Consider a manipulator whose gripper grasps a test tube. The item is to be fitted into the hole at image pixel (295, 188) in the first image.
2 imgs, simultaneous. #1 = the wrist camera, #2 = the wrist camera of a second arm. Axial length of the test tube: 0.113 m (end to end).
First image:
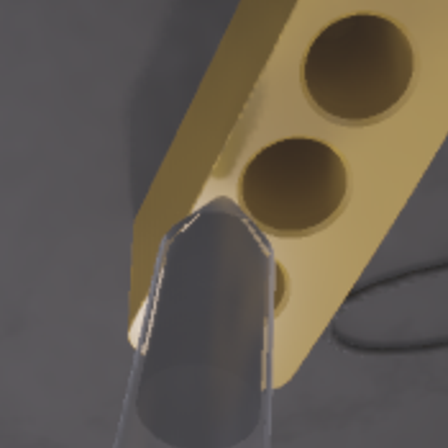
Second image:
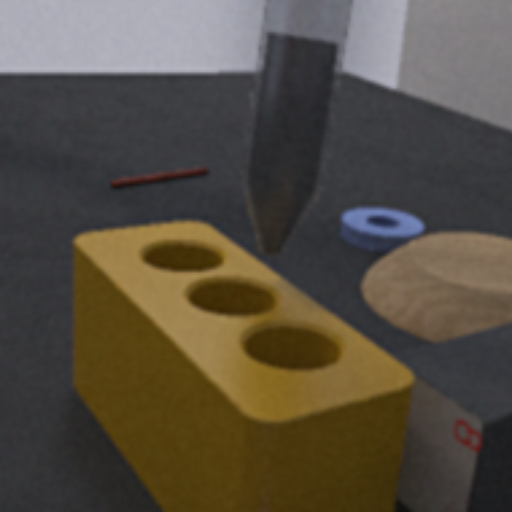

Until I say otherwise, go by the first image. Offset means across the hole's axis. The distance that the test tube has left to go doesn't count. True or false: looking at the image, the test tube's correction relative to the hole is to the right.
True
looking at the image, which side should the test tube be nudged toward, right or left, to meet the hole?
right
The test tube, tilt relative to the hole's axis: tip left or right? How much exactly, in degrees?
7° right
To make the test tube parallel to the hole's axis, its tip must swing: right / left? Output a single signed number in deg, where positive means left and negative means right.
7
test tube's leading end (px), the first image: (222,207)
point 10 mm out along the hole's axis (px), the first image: (301,211)
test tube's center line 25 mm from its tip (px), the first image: (214,274)
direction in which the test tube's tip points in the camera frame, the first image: [0.12, -0.40, 0.91]
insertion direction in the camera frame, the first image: [0.00, -0.40, 0.92]
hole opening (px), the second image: (232,295)
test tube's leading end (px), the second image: (270,254)
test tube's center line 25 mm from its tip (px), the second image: (283,170)
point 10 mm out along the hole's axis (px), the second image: (235,261)
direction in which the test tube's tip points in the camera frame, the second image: [-0.16, 0.96, 0.25]
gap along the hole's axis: 7.4 mm
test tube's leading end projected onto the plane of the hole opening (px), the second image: (268,277)
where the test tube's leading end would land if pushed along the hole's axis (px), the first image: (220,190)
